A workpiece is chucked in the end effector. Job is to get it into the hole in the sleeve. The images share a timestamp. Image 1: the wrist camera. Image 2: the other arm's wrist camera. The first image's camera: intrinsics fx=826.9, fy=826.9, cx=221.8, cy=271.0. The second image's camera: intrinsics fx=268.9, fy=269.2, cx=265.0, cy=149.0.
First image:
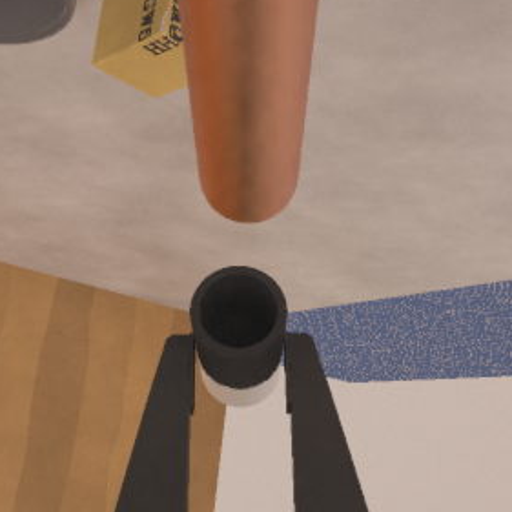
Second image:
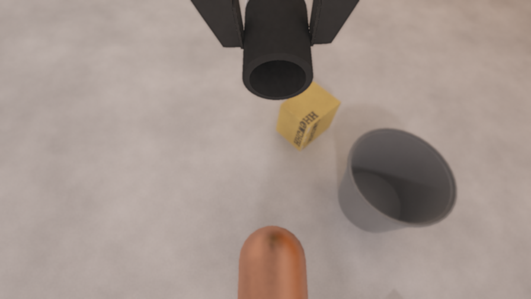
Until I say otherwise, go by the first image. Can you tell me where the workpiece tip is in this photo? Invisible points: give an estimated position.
x=248, y=196
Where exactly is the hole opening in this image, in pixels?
x=238, y=310
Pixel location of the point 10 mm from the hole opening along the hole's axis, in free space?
x=237, y=293
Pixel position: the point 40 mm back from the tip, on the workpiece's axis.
x=248, y=39
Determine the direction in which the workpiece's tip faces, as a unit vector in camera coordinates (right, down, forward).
[0.03, 0.37, 0.93]
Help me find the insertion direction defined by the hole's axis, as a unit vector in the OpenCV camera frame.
[0.03, 0.37, 0.93]
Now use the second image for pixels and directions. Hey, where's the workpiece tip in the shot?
x=271, y=226
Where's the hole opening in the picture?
x=277, y=80
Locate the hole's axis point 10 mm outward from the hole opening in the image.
x=278, y=110
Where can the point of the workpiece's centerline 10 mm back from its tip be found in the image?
x=272, y=272
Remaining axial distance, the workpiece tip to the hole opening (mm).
38.6 mm
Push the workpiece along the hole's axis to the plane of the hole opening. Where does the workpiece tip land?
x=270, y=93
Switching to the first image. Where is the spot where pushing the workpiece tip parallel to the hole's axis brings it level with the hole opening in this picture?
x=249, y=282
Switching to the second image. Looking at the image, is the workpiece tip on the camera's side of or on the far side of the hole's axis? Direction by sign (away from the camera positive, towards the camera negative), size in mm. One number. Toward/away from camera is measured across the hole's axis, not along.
6.0
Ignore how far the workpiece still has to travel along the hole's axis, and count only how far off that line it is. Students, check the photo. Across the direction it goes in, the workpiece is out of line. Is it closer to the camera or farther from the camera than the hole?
Farther
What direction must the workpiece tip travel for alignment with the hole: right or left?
Right
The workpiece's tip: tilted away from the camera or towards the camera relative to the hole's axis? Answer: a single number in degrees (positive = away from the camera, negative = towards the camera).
0.0
